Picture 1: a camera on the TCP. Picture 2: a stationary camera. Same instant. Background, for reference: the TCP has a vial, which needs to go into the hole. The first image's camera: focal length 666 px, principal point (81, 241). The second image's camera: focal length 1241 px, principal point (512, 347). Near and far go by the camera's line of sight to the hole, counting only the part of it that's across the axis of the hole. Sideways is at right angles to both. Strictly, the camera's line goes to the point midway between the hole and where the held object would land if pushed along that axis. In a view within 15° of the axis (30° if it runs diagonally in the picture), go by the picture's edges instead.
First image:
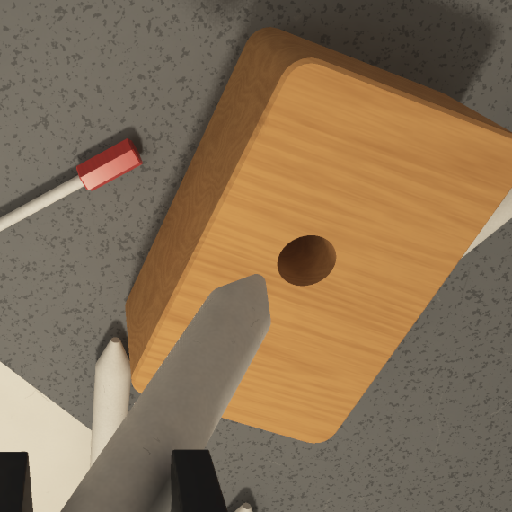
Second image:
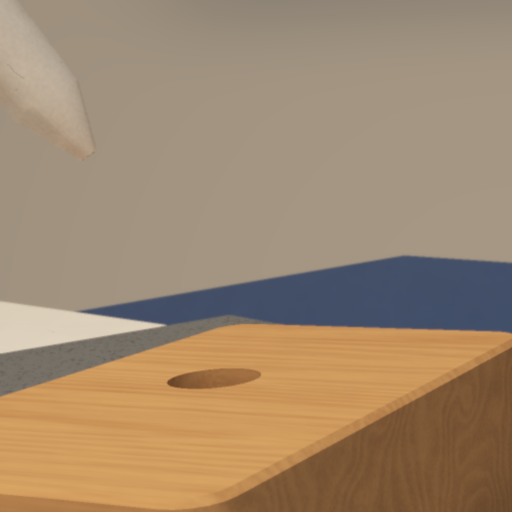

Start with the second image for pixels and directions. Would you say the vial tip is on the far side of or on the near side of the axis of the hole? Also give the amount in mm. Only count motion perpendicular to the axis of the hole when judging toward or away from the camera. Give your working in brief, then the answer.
The second image: tip at (89, 155), hole at (214, 378)
The first image: tip at (257, 280), hole at (306, 261)
Let g be the gap along the axis, d the offset away from the second image's camera, and s the offset to the right in the second image
s ≈ -18.2 mm
In the second image it looks 44.0 mm out along the axis: 0.98 g + 0.2 d + 0.01 s = 44.0
In the first image it looks -1.1 mm out along the axis: 0.56 g - 0.8 d + 0.22 s = -1.1
Solving: g = 40.1 mm, d = 24.4 mm
Final answer: far side, 24.4 mm
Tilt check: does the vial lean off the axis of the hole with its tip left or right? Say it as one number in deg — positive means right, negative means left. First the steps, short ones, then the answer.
Tip at (89, 155)
20 mm back along its center line: (19, 65)
If it were straight, that would be at (77, 46)
The difference has a component of 60.0 px left
At about 5.74 px/mm, that's 60.0 / 5.74 = 10.5 mm
Its back end leans asin(10.5 / 20) = 32° that way, so its tip points right
Final answer: 32
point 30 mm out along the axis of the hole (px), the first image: (341, 321)
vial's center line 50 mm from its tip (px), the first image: (158, 442)
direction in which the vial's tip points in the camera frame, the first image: [0.52, -0.51, 0.69]
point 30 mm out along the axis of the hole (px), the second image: (199, 211)
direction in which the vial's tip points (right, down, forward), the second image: [0.55, 0.79, 0.27]
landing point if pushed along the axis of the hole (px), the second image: (111, 362)
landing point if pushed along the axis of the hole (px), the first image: (225, 205)
